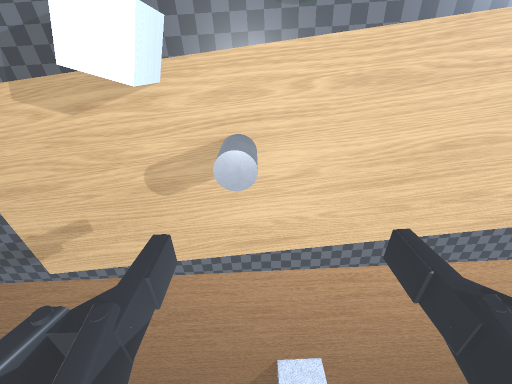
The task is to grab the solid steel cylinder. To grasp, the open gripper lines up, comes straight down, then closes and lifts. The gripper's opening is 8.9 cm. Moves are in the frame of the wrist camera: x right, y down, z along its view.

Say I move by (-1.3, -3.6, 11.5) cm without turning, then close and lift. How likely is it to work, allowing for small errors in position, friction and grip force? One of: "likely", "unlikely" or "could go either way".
unlikely
